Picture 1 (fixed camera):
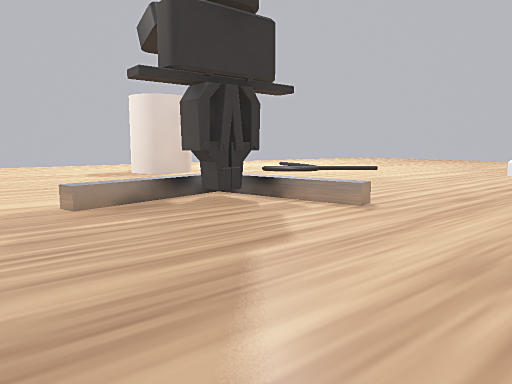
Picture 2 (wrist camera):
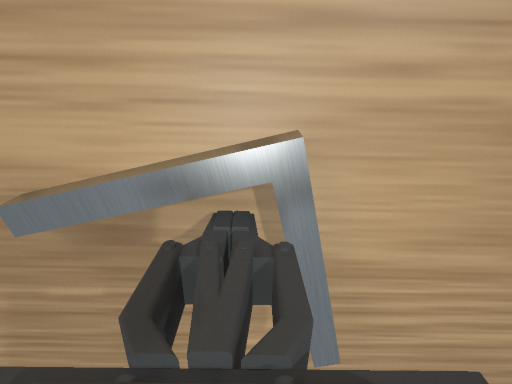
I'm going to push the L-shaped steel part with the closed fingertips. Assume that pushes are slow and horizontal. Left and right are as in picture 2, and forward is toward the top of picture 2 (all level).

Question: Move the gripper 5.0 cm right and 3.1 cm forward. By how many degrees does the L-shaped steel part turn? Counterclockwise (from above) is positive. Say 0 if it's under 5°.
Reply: 0
